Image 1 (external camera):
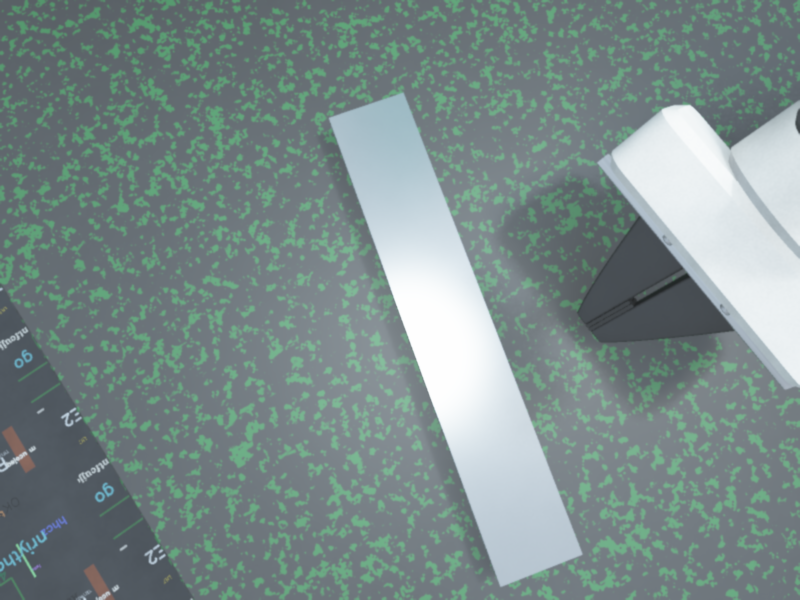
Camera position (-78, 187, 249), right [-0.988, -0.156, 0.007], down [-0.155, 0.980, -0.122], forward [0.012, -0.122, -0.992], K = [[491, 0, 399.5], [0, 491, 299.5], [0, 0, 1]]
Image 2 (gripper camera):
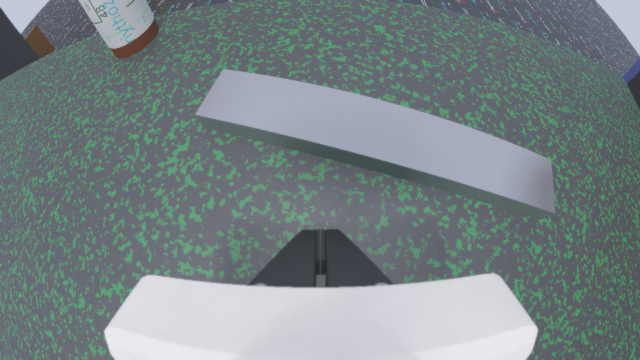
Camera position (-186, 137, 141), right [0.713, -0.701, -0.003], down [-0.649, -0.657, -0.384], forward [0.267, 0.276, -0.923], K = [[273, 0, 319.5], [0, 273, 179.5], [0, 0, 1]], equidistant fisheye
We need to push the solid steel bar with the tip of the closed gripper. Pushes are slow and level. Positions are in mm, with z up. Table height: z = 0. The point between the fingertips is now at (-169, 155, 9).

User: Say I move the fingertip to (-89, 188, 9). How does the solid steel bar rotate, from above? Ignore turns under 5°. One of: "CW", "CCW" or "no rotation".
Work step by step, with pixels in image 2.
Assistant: The push goes from (320, 236) to (375, 105).
In image 2, it goes mostly up.
The center of mass is at (391, 138).
The push's line passes left of the center of mass.
Pushing up, left of the center of mass, turns it clockwise.
Answer: CW

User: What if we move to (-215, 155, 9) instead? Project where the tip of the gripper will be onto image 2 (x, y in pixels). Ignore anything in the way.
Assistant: (252, 299)

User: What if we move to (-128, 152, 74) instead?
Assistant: (418, 110)

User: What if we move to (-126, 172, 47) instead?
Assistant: (366, 118)

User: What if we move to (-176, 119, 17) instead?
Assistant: (367, 299)
